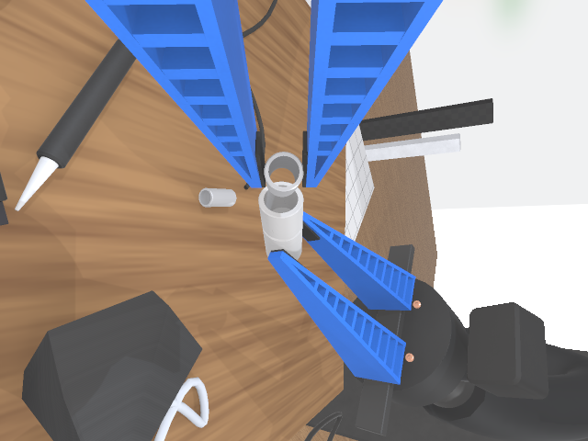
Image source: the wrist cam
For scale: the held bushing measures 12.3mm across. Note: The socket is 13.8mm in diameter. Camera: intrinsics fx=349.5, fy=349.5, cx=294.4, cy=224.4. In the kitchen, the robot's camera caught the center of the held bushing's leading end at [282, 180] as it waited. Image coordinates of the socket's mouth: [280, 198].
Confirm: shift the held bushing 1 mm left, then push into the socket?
No. Tilt the held bushing's back end 32° to the far side, pivoting on its tip. Then make that move, and push it straight in.
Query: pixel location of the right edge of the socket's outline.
[298, 197]
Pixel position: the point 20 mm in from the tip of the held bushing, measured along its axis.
[283, 173]
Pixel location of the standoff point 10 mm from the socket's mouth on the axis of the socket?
[280, 183]
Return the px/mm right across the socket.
2.5
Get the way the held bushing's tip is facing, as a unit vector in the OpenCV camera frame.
[-0.06, -0.01, 1.00]
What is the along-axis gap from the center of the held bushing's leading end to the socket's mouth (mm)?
11 mm
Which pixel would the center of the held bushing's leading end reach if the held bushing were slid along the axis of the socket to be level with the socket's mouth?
[283, 197]
